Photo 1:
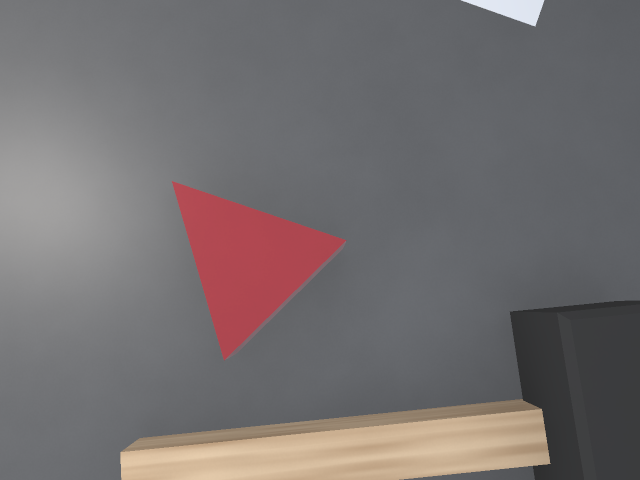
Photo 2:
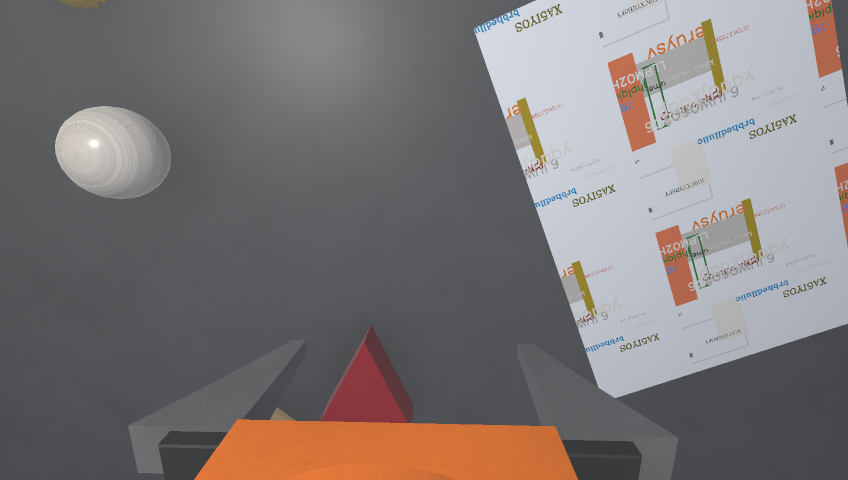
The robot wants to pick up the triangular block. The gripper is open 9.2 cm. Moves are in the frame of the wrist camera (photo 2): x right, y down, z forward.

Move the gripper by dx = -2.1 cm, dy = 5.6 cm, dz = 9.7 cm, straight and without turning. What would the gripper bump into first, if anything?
Nothing

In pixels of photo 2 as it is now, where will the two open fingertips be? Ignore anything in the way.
(319, 388) and (453, 391)

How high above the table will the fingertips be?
4.5 cm

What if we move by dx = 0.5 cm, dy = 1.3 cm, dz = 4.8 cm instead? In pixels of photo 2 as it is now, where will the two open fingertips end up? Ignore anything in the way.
(340, 345) and (504, 348)

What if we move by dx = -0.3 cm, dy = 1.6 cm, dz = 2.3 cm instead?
(314, 365) and (499, 369)

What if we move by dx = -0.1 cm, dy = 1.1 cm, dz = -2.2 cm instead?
(287, 391) and (530, 395)

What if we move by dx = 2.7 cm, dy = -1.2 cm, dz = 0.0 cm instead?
(368, 318) and (580, 321)
